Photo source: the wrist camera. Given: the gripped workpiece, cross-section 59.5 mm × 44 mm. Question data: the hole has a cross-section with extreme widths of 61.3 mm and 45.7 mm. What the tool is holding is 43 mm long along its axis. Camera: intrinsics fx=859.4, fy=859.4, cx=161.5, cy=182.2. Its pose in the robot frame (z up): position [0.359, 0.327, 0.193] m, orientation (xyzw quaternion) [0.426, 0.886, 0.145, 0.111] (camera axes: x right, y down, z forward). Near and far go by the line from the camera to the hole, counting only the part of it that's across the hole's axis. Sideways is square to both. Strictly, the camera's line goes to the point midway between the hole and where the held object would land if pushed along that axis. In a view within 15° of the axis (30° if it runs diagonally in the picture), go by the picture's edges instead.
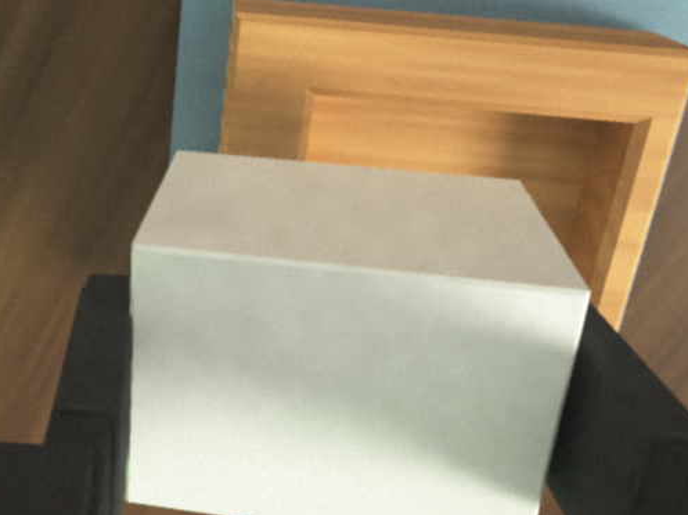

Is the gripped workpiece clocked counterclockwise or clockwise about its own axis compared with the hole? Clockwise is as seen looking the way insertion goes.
counterclockwise
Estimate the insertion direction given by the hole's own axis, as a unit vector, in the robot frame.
[0.00, 0.00, -1.00]
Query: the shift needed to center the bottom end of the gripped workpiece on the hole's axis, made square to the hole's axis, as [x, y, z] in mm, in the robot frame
[-19.5, 17.7, 0.0]
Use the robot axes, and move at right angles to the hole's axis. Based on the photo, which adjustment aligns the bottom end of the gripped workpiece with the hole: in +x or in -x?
-x
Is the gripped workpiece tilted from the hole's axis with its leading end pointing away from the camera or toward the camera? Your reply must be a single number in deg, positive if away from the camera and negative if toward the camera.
2.6
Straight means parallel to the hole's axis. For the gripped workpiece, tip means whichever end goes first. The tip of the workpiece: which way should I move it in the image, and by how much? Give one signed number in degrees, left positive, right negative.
4.7°
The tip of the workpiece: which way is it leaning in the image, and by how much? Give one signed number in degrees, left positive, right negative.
-4.7°
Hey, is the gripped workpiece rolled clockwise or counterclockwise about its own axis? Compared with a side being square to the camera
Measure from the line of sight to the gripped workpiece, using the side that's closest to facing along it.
clockwise
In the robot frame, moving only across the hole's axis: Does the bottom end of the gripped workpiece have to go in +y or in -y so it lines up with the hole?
+y
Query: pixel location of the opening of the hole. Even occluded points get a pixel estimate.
(453, 221)
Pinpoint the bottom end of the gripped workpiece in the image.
(330, 274)
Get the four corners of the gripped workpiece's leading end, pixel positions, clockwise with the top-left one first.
(181, 152), (514, 182), (473, 391), (171, 354)
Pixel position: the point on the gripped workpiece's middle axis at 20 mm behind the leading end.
(332, 328)
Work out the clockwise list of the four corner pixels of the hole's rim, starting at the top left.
(315, 97), (639, 126), (580, 335), (286, 306)
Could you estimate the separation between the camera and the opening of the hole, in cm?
18.3 cm
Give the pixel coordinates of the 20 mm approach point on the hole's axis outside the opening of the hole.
(480, 264)
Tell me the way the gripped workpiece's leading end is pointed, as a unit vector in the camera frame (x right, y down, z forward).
[0.17, -0.34, 0.92]
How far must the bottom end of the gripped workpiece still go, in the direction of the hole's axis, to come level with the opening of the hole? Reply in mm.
16.7 mm
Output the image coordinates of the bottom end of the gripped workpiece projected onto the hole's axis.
(475, 257)
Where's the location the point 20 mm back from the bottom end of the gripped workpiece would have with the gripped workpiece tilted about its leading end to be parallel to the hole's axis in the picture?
(343, 329)
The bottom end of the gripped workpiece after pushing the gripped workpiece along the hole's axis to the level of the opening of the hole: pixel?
(321, 237)
